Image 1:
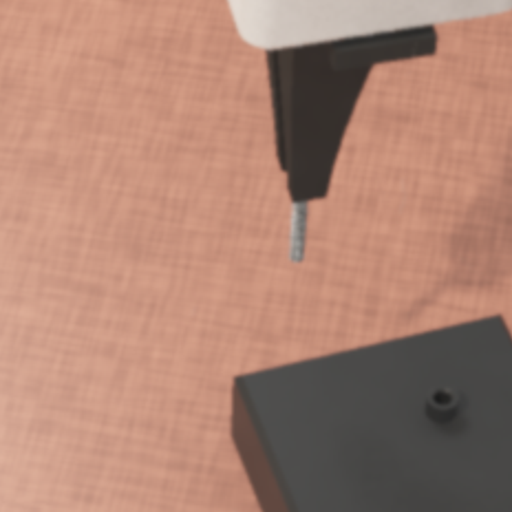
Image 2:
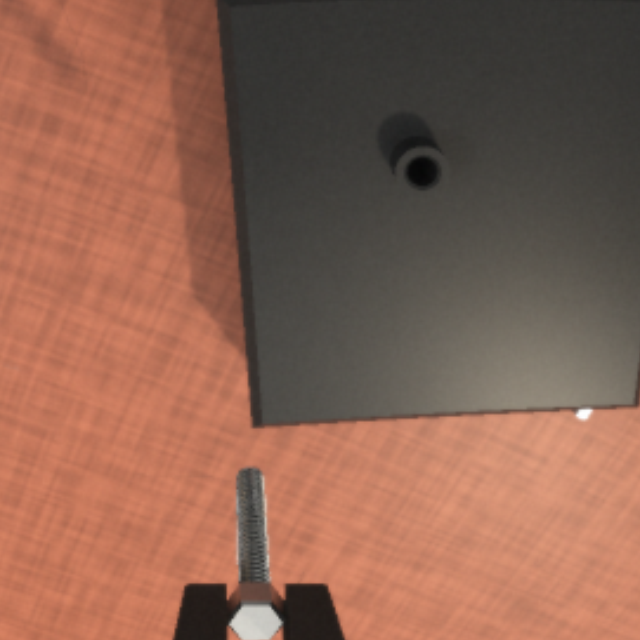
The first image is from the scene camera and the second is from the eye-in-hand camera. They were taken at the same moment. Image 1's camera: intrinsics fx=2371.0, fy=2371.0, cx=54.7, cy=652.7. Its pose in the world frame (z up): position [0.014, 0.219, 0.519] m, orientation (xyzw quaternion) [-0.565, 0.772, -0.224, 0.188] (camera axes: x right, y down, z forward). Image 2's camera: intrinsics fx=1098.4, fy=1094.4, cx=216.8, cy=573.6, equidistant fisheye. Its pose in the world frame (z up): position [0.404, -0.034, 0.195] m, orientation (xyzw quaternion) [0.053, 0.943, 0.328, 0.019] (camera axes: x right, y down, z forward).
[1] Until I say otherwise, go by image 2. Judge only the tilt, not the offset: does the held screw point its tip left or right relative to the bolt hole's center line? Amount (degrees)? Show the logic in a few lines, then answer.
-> Tip at [249, 477]
30 mm back along its center line: [255, 616]
If it were straight, that would be at [255, 616]
The difference has a component of 0.0 px right
At about 8.37 px/mm, that's 0.0 / 8.37 = 0.0 mm
Its tail end leans asin(0.0 / 30) = 0° that way
Answer: 0°
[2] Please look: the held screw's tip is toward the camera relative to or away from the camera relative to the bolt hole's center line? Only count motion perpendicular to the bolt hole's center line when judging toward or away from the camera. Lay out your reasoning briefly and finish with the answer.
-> Image 2: tip at [249, 477], bolt hole at [422, 172]
Image 1: tip at [296, 258], bolt hole at [442, 396]
Let g be the gap along the axis, d the offset away from image 2's camera, and s the offset to the right in image 2
s ≈ -34.8 mm
In image 2 it looks 25.6 mm out along the axis: 0.34 g + 0.9 d + 0.28 s = 25.6
In image 1 it looks 30.3 mm out along the axis: 0.65 g - 0.46 d - 0.61 s = 30.3
Solving: g = 32.9 mm, d = 26.8 mm
Answer: away
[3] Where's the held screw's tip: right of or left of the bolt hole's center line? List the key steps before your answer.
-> Tip at [249, 477], bolt hole at [422, 172]
Gap along the axis ≈ 33.0 mm
Pushed straight in, it lands at [244, 368]
Its miss has a component of 219.4 px left
Scale that way ≈ 6.3 px/mm
Offset = 219.4 / 6.3 = 34.8 mm
Answer: left
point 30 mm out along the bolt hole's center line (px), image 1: [454, 320]
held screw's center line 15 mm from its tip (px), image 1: [299, 216]
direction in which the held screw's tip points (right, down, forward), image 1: [0.04, 0.56, 0.83]
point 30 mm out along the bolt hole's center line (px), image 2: [461, 242]
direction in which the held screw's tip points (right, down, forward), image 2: [0.00, -0.62, 0.78]
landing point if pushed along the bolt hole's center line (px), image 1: [290, 343]
